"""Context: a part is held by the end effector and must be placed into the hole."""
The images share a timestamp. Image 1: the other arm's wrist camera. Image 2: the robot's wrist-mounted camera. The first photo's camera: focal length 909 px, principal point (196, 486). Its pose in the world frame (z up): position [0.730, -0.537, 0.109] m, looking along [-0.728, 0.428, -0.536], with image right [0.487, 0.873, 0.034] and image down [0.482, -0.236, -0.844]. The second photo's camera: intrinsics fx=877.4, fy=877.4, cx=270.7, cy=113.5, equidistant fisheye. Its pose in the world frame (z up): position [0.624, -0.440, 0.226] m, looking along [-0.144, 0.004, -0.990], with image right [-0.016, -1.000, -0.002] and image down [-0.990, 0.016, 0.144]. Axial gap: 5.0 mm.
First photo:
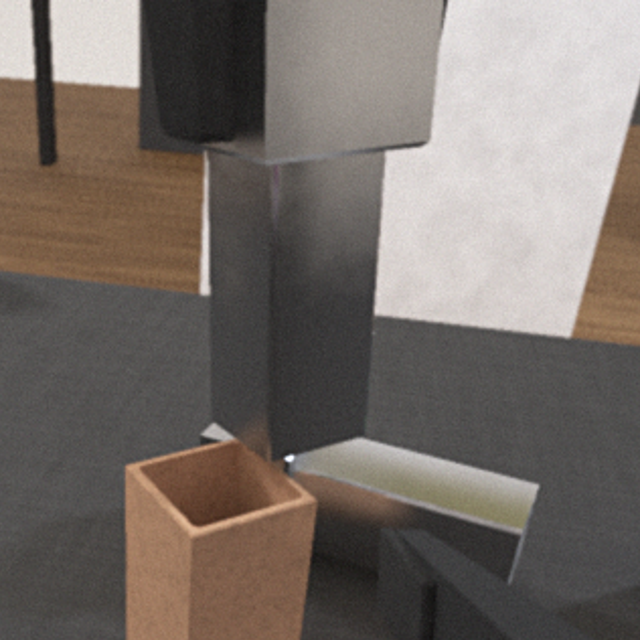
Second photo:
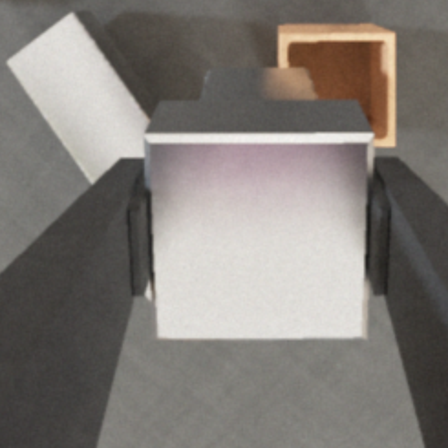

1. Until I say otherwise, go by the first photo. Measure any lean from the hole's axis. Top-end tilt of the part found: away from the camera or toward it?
The top end is tilted 4° away from the camera.
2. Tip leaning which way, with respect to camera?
Toward the camera.
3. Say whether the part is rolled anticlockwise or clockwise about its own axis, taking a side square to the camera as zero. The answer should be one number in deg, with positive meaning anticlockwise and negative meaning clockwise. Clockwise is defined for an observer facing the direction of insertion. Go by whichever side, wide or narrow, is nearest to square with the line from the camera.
34
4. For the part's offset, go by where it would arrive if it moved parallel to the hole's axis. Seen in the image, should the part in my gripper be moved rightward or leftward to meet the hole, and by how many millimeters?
Leftward, 12.9 mm
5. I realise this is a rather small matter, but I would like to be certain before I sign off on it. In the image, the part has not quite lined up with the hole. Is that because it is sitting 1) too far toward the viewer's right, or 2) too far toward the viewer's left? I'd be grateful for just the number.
1
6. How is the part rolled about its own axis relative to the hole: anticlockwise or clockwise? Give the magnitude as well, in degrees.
1° clockwise
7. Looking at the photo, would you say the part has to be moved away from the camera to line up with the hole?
No
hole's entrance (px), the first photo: (219, 481)
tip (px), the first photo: (286, 427)
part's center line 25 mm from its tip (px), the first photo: (290, 312)
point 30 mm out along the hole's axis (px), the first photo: (227, 342)
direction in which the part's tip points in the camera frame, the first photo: [0.02, 0.88, 0.47]
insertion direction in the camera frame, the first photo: [-0.03, 0.84, 0.54]
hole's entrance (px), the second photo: (338, 90)
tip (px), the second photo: (258, 117)
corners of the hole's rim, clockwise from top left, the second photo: (287, 41), (388, 39), (388, 139), (288, 141)
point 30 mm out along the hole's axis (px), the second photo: (348, 107)
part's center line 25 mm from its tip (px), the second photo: (258, 145)
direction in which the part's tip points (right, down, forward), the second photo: [-0.01, -0.23, 0.97]
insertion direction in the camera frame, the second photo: [0.00, -0.14, 0.99]
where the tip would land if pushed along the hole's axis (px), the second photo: (259, 114)
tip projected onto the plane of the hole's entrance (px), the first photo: (284, 447)
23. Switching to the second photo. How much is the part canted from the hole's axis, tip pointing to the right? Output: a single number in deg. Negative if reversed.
-1
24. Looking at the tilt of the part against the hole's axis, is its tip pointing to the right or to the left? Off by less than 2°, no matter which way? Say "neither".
neither
